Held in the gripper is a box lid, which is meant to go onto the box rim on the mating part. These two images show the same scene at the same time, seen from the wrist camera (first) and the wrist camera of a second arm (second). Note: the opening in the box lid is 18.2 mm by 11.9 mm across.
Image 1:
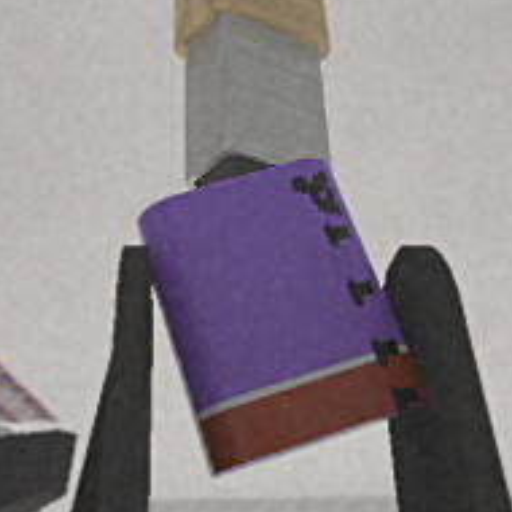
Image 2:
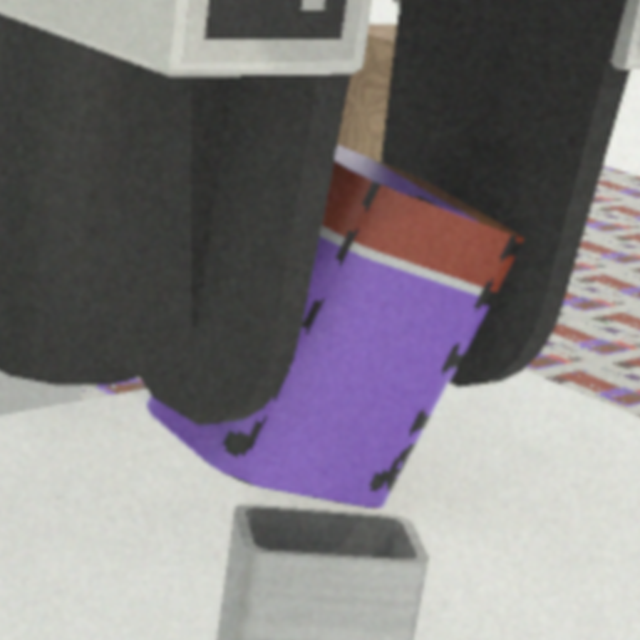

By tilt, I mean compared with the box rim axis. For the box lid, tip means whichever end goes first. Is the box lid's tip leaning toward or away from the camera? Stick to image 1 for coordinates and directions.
It's leaning toward the camera.
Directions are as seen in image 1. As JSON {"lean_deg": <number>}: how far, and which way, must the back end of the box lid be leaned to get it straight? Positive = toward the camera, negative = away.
{"lean_deg": 8}
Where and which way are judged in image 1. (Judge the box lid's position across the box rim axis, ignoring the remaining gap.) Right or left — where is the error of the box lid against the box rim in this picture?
Left
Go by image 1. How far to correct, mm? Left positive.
-3.5 mm
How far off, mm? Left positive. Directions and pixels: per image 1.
3.5 mm
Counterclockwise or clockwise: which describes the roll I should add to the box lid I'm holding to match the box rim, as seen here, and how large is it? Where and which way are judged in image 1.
Clockwise, 31°.
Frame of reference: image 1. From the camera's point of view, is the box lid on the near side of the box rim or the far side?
The near side.
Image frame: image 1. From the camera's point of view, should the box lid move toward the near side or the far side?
Toward the far side.
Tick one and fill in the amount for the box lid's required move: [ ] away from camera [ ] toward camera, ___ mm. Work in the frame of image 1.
Away from camera, 6.1 mm
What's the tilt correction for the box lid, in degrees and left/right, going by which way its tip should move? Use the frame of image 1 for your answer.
17° right
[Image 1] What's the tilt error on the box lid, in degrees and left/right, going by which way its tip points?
17° left
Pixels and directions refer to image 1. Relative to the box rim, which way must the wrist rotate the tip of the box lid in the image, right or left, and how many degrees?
Right, 17 degrees
